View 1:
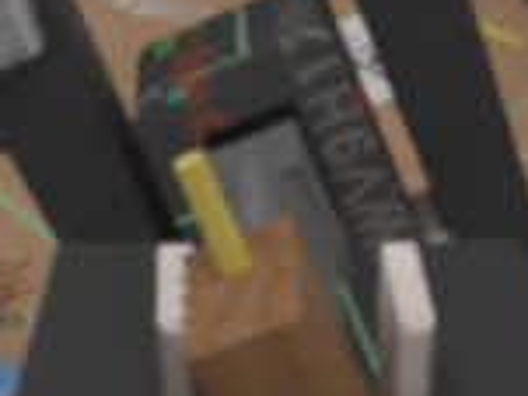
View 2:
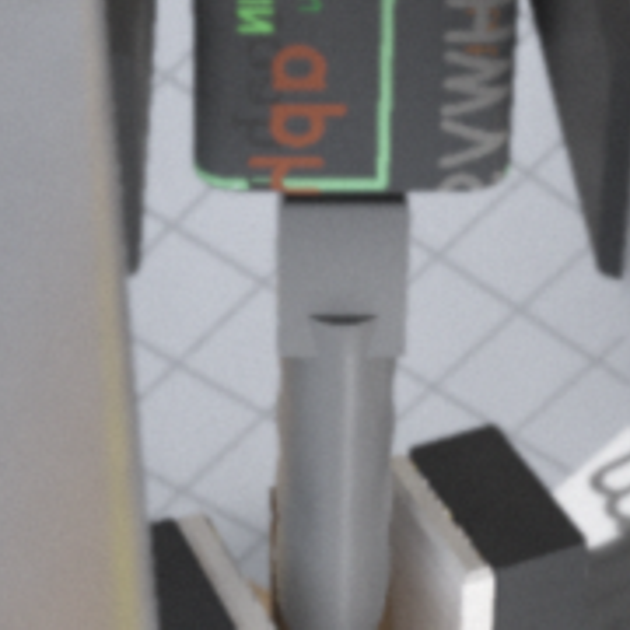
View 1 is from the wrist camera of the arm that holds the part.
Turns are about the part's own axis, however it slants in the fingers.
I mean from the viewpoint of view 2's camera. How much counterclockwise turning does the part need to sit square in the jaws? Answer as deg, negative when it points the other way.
+23
